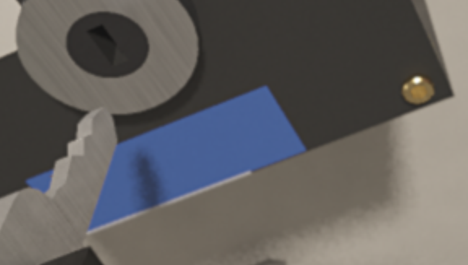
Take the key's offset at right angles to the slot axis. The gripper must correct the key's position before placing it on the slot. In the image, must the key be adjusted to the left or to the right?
To the left

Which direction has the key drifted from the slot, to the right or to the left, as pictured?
It has drifted to the right.

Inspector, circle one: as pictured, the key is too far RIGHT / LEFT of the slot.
Right

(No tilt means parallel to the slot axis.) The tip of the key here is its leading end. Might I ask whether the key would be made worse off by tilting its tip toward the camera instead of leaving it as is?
No

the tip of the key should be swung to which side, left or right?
left

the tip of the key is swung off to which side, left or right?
right

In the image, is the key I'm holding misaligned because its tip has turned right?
Yes

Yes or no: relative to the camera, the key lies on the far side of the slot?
Yes
